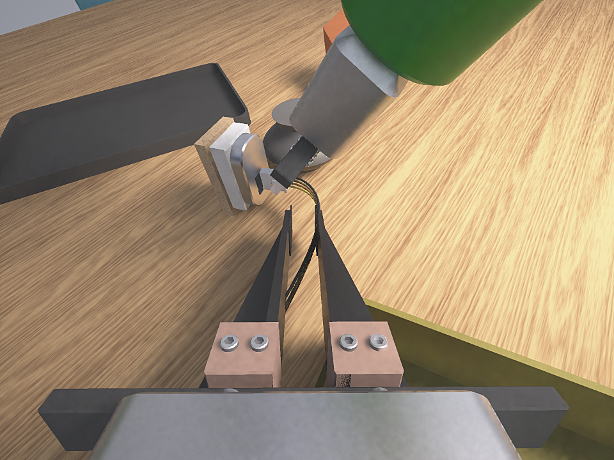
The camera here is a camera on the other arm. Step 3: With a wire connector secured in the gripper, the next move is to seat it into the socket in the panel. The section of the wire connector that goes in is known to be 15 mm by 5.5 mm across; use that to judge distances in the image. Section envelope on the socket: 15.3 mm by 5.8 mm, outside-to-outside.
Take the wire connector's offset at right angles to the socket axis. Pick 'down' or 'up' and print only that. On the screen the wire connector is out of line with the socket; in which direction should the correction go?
down

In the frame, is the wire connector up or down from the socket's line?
It's up from the line in the frame.

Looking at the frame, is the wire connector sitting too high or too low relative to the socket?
Too high

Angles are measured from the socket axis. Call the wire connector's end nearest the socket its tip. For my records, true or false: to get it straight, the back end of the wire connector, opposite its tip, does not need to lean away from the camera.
True

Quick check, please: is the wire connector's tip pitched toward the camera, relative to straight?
Yes

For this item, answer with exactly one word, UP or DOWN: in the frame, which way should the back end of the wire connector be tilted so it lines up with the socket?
DOWN

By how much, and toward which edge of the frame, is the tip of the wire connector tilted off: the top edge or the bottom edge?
6° toward the bottom edge

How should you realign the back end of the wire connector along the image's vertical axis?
Tilt it down

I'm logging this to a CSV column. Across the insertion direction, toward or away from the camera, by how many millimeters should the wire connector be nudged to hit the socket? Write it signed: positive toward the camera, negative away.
2.2

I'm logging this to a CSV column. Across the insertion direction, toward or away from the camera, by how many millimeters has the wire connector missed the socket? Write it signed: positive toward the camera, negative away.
-2.2
